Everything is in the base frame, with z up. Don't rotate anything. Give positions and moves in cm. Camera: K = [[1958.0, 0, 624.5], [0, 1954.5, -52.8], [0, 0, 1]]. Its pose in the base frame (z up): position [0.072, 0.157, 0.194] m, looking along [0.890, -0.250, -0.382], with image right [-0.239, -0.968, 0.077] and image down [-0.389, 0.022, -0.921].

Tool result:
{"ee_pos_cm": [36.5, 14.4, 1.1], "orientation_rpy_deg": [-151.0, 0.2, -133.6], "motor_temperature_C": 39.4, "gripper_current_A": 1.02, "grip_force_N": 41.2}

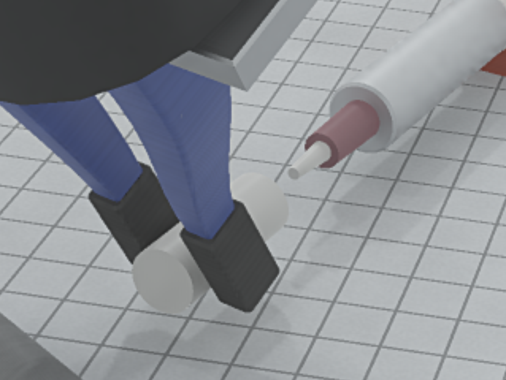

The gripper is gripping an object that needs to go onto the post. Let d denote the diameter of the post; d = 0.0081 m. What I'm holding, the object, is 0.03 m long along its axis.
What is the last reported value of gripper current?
1.02 A

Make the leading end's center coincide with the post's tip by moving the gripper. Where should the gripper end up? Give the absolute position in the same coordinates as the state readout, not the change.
[37.4, 13.7, 1.1]
